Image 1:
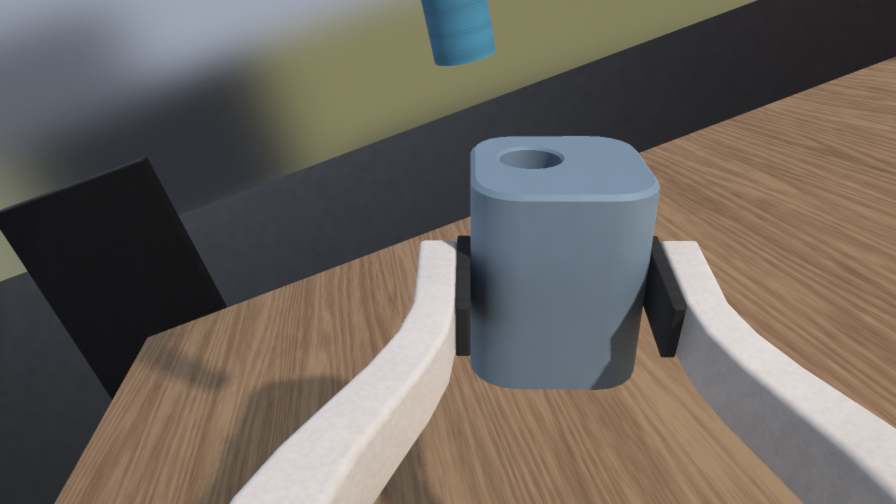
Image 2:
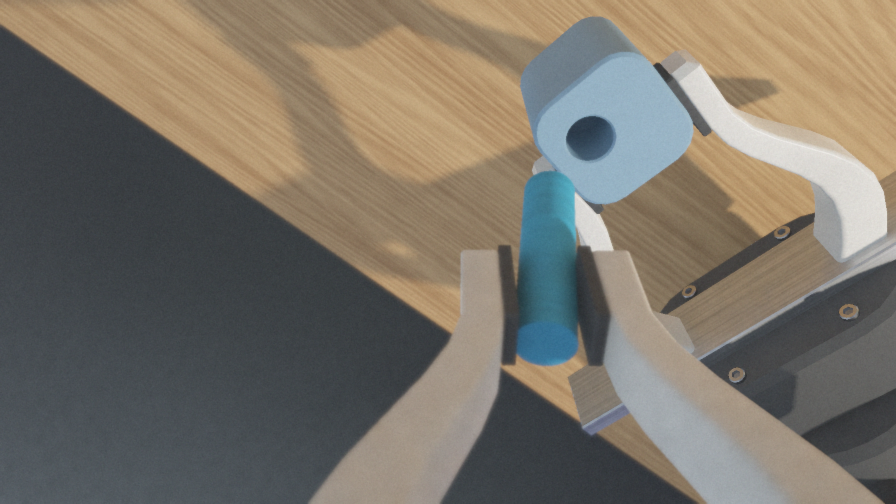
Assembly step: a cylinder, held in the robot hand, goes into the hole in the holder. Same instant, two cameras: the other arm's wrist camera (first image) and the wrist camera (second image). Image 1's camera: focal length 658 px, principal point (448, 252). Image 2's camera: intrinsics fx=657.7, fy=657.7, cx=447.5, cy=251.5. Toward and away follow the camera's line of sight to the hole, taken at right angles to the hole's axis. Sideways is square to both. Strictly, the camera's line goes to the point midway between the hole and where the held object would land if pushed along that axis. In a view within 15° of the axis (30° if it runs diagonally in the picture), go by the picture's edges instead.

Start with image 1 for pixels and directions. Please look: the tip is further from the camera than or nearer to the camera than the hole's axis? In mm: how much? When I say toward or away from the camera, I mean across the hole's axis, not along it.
further, 2.9 mm
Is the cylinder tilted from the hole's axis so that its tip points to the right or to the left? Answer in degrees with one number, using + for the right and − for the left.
11
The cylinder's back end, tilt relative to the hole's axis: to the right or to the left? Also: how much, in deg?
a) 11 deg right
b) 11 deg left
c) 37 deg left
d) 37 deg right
b
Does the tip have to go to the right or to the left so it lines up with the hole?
right
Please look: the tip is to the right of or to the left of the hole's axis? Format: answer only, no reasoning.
left
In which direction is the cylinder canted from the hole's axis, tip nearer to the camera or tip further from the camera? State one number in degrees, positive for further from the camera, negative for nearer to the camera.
3
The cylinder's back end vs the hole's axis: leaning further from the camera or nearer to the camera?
nearer
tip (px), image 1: (465, 56)
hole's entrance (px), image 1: (530, 157)
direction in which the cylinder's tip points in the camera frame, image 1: [0.21, 0.85, 0.48]
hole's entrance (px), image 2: (590, 139)
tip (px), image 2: (549, 191)
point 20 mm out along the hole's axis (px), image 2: (607, 177)
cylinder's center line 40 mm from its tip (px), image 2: (545, 337)
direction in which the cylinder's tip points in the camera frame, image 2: [0.13, -0.64, 0.76]
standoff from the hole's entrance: 16.1 mm
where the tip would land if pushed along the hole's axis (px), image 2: (540, 160)
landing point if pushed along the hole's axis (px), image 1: (465, 150)
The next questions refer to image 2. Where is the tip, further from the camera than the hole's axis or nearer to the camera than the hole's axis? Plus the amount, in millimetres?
further, 0.4 mm
